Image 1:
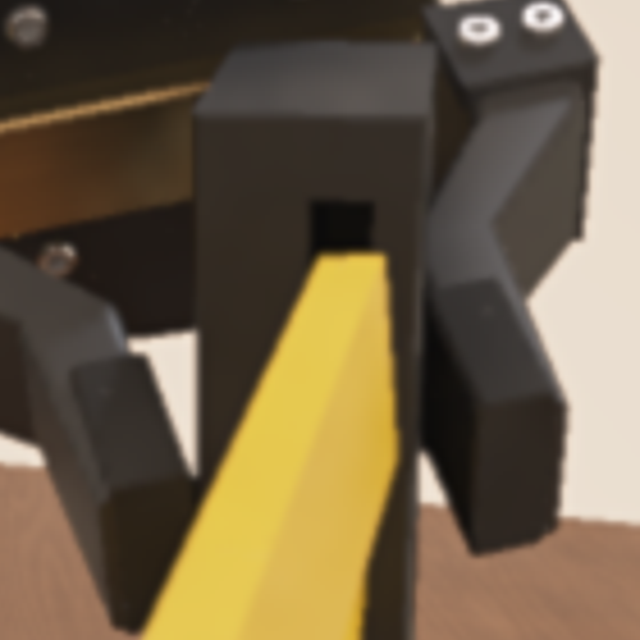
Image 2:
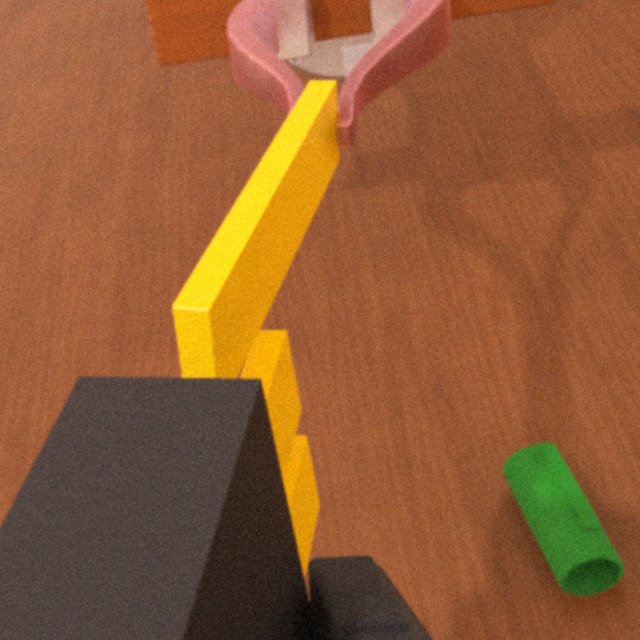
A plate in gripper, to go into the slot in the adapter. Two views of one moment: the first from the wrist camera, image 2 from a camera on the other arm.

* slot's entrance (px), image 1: (339, 298)
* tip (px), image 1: (359, 358)
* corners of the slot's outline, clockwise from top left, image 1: (309, 199), (374, 200), (369, 395), (306, 393)
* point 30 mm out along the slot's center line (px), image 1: (322, 375)
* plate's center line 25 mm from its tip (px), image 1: (326, 448)
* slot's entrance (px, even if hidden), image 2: (173, 481)
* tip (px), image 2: (197, 360)
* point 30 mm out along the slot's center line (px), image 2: (224, 341)
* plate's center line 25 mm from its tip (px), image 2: (242, 275)
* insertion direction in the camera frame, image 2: [-0.32, 0.58, -0.75]
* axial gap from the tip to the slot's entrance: 24.9 mm
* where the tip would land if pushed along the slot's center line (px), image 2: (151, 478)
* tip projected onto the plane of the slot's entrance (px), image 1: (370, 296)
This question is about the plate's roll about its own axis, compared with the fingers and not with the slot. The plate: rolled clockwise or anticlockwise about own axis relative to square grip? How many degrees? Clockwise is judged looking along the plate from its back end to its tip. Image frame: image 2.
5 deg anticlockwise
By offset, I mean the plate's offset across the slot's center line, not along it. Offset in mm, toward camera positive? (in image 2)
-1.1 mm
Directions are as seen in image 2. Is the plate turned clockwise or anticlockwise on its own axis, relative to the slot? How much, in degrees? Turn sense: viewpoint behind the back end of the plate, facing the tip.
5 deg anticlockwise
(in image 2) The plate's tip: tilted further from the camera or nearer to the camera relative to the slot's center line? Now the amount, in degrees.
1 deg nearer
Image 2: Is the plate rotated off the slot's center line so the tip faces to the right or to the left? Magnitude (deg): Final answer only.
5 deg left
